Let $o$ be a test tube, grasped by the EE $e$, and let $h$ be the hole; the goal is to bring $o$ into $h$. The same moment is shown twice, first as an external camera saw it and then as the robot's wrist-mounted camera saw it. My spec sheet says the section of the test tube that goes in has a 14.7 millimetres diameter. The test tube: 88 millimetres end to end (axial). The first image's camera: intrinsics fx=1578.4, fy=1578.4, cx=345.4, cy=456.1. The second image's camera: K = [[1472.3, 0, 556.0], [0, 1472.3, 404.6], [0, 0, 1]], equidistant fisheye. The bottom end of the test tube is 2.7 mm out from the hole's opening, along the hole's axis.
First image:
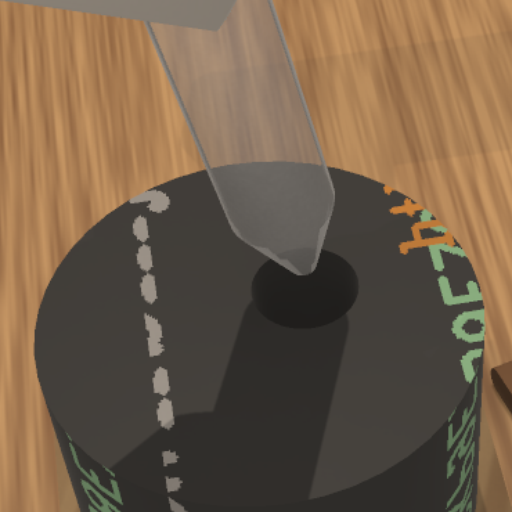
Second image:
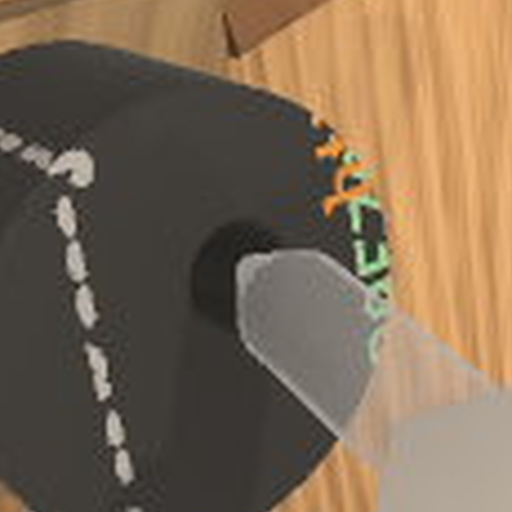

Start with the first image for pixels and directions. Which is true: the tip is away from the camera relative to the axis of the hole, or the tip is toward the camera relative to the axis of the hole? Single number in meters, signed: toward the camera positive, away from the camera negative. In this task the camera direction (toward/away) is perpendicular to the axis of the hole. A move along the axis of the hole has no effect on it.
-0.002

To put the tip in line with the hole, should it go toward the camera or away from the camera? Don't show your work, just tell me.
toward

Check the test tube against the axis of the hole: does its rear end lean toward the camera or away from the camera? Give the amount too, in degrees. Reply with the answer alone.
toward, 3.4 degrees

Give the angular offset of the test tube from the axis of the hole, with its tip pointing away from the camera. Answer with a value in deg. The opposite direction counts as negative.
3.4
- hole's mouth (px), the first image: (304,287)
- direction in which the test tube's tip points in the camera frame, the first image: [0.21, 0.51, 0.84]
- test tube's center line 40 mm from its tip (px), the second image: (404,403)

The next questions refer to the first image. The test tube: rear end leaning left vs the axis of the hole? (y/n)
yes

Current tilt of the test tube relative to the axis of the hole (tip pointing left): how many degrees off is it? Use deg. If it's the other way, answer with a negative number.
-10.0

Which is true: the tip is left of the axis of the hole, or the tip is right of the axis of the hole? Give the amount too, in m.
0.000 m
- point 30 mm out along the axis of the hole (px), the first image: (290,126)
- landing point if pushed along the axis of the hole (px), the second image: (238,263)
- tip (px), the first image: (303,265)
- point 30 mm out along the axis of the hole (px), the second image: (383,345)
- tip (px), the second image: (250,268)
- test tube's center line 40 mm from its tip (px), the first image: (226,58)
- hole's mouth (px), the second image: (238,276)
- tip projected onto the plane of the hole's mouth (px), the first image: (305,278)
